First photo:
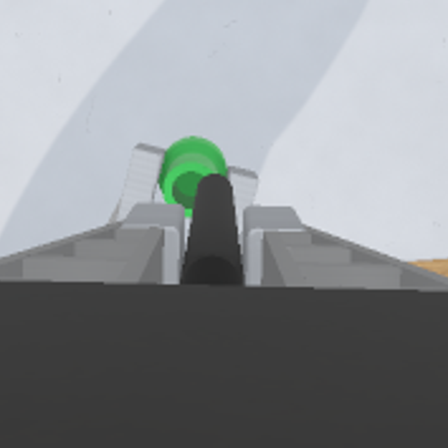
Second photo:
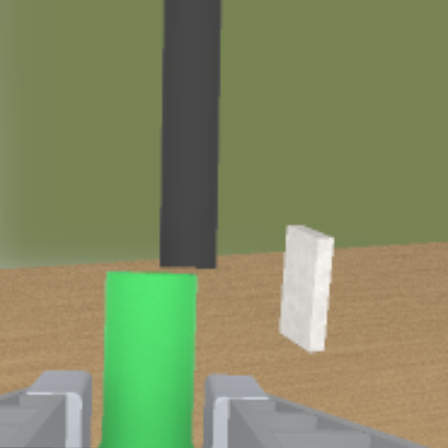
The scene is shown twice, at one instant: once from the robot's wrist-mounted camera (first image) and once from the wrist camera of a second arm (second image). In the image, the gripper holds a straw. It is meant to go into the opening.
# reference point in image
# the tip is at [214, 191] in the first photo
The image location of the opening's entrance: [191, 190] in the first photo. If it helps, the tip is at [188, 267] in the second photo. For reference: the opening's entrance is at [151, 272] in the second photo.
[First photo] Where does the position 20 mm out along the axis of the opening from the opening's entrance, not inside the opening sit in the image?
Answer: [190, 199]
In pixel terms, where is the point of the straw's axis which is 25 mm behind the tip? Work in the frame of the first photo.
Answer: [214, 202]
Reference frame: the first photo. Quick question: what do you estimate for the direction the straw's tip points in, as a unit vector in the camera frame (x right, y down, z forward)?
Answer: [-0.02, -0.08, 1.00]
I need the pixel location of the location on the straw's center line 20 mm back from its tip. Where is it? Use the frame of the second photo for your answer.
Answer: [189, 162]
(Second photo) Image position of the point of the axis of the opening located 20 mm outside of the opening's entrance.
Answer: [154, 165]
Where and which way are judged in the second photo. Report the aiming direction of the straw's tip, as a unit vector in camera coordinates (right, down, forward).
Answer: [-0.02, 1.00, 0.05]
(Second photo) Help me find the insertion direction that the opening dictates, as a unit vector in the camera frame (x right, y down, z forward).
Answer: [-0.03, 1.00, 0.04]
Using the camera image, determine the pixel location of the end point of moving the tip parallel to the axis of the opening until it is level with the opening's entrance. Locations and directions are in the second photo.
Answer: [187, 273]
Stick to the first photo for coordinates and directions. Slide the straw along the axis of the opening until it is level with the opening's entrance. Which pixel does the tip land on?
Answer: [214, 190]
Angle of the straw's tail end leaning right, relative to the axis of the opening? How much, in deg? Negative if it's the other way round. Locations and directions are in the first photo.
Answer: -0.8
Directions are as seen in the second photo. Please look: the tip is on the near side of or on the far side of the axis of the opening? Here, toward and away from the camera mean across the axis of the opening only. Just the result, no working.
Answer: far side
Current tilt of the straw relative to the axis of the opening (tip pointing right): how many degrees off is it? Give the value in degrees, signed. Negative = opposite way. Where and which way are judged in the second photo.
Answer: +0.8
